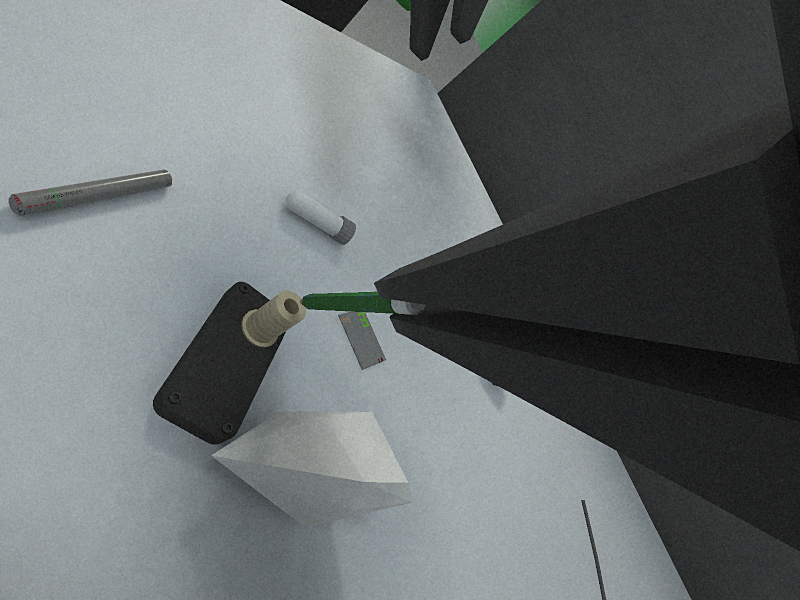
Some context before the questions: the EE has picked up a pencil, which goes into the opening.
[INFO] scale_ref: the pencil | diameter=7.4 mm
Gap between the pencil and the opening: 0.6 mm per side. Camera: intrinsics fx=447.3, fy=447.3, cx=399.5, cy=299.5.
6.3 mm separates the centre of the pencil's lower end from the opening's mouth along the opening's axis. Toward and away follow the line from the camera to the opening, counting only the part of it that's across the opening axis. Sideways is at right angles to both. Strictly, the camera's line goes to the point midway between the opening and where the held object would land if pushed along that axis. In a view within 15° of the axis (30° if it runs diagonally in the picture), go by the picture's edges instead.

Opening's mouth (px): (291, 306)
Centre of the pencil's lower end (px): (299, 301)
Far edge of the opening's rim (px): (296, 302)
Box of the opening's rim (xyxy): [284, 298, 298, 314]
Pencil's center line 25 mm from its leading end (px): (318, 301)
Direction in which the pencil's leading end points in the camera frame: [-0.53, 0.00, 0.85]
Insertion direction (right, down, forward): [-0.71, 0.41, 0.57]
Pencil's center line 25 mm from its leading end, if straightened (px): (331, 279)
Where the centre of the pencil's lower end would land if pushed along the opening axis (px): (292, 306)
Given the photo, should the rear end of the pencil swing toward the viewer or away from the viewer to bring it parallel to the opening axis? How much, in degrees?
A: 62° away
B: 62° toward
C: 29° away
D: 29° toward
C
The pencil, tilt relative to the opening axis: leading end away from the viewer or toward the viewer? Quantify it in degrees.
Away, 29°
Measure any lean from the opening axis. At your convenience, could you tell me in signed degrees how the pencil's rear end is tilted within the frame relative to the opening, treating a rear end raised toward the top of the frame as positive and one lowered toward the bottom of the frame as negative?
-11°
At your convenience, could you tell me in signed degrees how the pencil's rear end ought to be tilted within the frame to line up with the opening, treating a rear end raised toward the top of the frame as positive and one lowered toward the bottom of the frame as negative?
+11°
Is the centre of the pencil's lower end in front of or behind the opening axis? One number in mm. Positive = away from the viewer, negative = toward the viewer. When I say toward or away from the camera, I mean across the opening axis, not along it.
0.2
